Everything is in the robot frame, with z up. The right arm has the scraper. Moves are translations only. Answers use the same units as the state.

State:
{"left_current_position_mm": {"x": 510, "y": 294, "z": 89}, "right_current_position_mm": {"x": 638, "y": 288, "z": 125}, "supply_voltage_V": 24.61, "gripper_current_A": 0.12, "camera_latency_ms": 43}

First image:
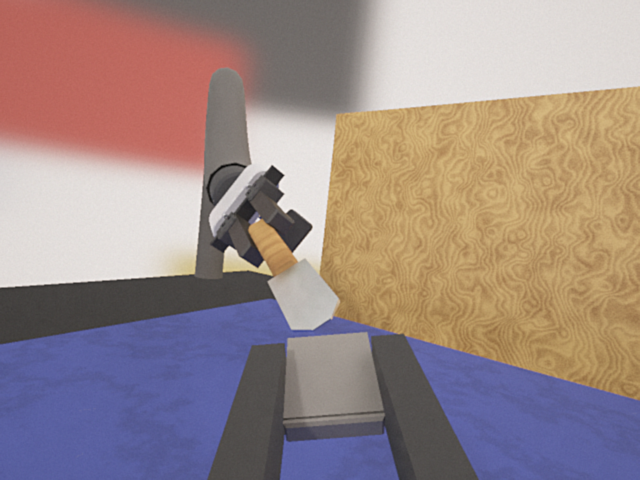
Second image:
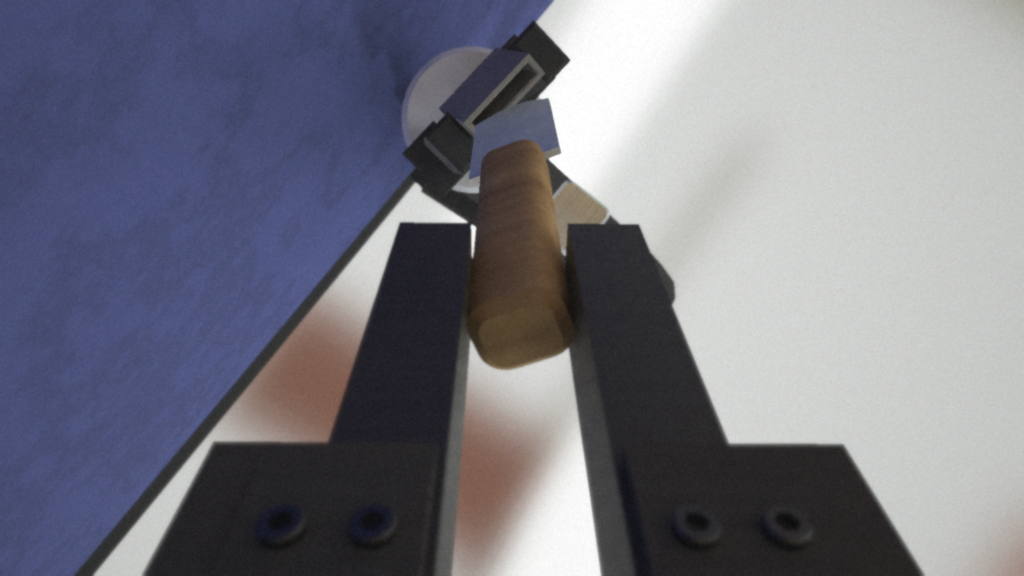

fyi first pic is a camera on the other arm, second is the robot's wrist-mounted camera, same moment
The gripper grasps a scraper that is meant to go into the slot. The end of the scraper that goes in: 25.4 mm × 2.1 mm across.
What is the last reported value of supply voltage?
24.61 V
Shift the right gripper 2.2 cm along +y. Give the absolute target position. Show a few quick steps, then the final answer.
Now at {"x": 638, "y": 288, "z": 125}
Move by {"x": 0, "y": 22, "z": 0}
x: 638 + 0 = 638
y: 288 + 22 = 310
z: 125 + 0 = 125
Answer: {"x": 638, "y": 310, "z": 125}
